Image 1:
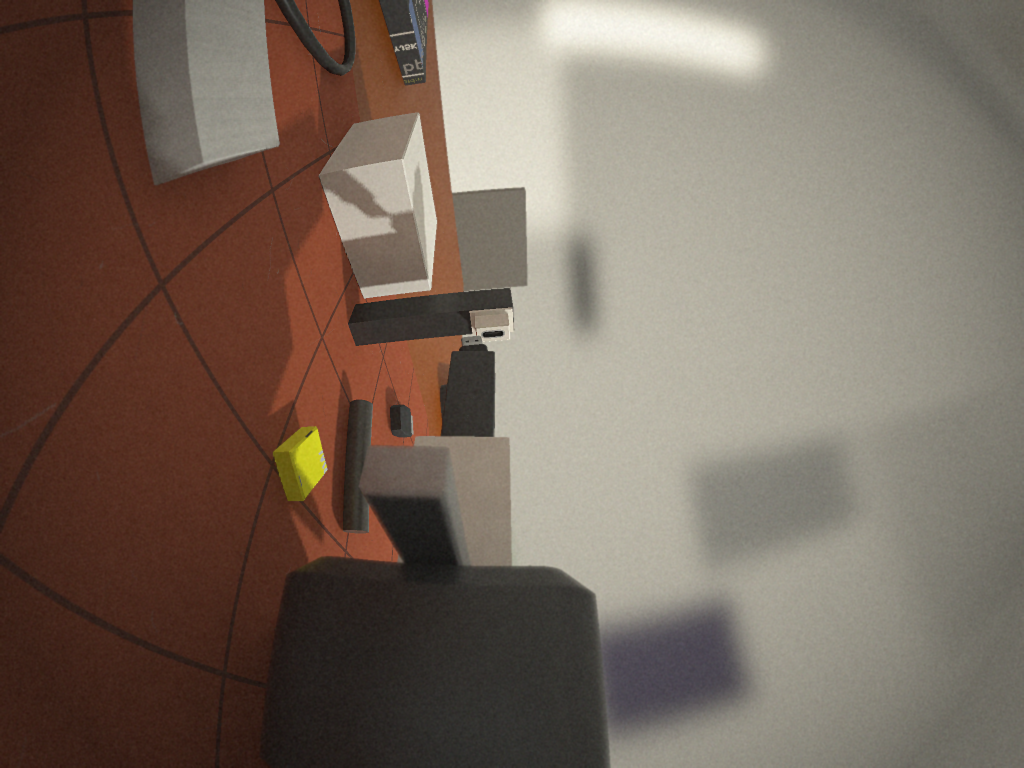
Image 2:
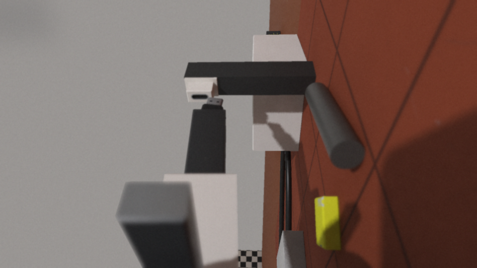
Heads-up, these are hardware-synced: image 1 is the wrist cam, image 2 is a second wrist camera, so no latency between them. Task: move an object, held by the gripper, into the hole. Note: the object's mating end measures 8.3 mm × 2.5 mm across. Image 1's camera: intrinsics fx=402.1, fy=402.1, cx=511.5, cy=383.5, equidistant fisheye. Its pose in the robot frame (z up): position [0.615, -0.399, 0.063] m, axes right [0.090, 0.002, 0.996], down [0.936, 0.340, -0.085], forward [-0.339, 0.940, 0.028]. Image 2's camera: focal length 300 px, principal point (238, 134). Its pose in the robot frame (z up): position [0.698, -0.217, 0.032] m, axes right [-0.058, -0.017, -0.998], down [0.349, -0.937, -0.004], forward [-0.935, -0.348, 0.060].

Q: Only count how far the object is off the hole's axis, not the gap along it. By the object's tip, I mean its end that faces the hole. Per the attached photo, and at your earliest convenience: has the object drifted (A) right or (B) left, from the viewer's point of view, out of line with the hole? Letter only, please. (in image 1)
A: B
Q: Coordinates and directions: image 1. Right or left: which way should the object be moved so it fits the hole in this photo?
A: right
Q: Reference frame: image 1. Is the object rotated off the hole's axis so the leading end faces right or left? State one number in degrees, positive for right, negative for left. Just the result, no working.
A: -6
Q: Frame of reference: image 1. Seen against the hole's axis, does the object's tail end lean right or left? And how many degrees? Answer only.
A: Right, 6°
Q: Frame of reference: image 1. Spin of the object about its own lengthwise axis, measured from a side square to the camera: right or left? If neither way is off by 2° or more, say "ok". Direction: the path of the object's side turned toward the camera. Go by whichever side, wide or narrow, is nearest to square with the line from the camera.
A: Right
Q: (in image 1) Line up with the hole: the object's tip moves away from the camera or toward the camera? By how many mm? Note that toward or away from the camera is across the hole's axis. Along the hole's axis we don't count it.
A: 0 mm
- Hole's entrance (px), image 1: (493, 334)
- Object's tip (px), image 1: (471, 338)
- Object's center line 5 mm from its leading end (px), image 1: (472, 346)
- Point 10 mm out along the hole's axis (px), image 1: (494, 350)
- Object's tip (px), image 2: (215, 99)
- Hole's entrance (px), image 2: (199, 96)
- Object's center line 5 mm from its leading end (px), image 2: (213, 105)
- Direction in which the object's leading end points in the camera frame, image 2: [0.14, -0.71, 0.69]
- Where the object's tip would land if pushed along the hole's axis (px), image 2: (216, 97)
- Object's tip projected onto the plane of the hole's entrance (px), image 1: (471, 335)
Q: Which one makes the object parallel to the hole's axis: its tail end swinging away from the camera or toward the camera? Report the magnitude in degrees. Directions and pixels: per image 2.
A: Toward, 1°
